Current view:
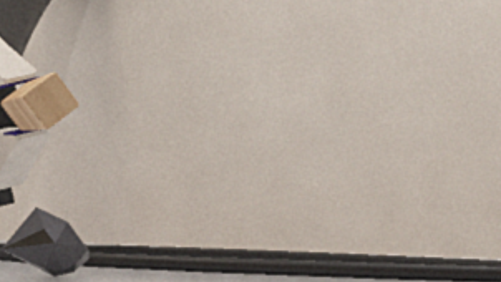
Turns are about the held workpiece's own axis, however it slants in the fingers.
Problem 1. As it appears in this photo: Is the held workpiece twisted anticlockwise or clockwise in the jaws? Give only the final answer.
anticlockwise
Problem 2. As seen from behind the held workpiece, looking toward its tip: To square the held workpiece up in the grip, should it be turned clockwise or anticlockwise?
anticlockwise
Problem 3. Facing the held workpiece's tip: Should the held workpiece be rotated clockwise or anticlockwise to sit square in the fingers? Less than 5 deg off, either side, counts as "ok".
clockwise
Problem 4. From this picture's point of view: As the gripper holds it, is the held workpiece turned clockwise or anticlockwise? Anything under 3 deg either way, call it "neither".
anticlockwise
